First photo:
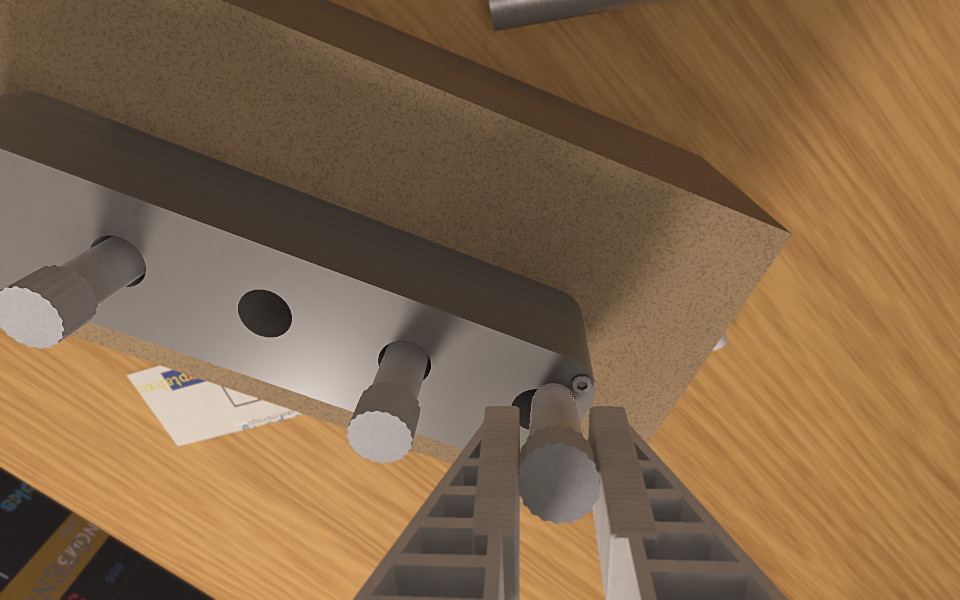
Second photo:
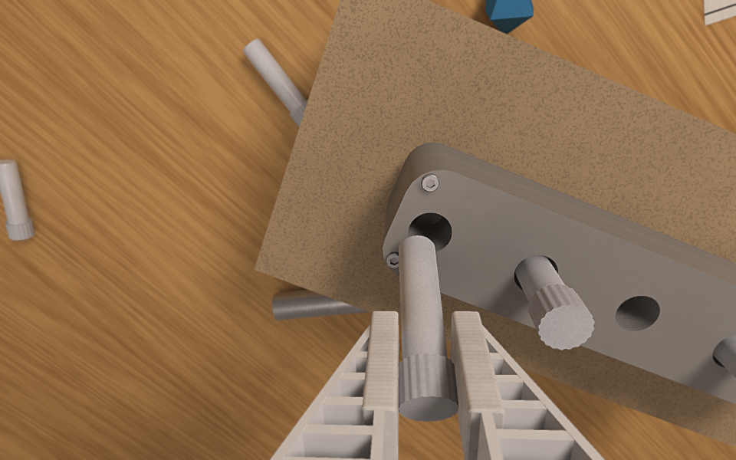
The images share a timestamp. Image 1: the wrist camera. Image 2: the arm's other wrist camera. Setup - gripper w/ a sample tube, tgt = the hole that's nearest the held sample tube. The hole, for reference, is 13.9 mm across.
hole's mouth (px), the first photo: [536, 410]
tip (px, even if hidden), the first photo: [553, 403]
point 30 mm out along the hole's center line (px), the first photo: [539, 495]
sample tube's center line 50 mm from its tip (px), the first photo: [558, 479]
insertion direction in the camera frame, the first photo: [0.07, -0.45, 0.89]
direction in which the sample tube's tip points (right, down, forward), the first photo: [0.11, -0.09, 0.99]
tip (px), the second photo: [416, 246]
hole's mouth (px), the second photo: [429, 233]
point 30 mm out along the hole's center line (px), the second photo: [436, 280]
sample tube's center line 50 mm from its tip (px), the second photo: [428, 402]
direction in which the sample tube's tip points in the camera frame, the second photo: [0.02, -0.71, 0.70]
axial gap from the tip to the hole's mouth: 2 mm
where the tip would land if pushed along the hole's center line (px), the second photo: [416, 244]
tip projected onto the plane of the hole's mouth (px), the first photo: [553, 398]
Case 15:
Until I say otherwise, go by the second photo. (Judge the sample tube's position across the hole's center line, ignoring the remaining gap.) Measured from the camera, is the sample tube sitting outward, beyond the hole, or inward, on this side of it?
Outward
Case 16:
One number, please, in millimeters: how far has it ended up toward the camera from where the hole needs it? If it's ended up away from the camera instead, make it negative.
-3 mm
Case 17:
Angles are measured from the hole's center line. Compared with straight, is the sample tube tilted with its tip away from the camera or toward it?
It's tilted with its tip toward the camera.
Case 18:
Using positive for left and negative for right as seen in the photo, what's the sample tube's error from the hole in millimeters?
+5 mm
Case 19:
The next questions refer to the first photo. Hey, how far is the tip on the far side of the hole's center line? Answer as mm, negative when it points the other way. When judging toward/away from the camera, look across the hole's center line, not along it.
-4
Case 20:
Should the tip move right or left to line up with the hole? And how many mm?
left, 4 mm
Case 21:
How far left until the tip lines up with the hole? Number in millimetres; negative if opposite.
+4
